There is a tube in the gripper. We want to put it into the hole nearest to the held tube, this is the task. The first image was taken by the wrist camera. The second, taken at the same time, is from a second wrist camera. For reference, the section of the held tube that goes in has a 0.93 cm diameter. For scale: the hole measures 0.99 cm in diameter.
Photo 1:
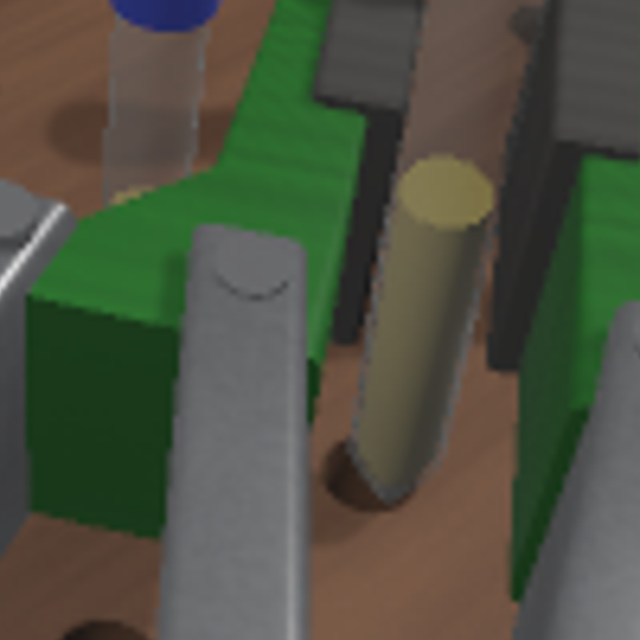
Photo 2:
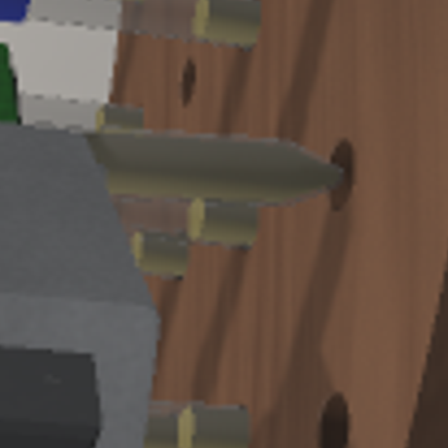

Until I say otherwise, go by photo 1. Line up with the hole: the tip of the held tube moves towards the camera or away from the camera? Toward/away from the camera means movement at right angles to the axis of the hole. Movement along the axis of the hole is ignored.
away
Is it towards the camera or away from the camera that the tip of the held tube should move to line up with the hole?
away
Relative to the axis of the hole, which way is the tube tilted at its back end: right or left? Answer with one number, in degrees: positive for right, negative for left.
-1
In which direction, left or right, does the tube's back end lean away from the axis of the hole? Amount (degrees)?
left, 1°
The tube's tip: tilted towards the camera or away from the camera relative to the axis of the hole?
away
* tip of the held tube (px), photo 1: [388, 492]
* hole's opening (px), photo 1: [370, 472]
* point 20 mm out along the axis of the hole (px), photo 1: [397, 353]
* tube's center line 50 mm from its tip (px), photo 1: [451, 167]
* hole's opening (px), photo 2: [339, 174]
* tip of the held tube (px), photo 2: [340, 176]
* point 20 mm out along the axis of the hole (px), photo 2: [207, 158]
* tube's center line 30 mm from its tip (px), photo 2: [134, 164]
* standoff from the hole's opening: 1.4 mm
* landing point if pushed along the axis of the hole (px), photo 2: [349, 177]
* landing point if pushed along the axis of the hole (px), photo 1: [386, 500]
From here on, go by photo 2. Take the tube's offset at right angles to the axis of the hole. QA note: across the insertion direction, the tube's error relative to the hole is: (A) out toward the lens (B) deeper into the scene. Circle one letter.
A
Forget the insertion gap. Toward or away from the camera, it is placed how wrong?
Too much toward the camera
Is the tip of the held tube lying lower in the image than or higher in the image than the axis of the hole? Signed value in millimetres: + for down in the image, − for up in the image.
0.4
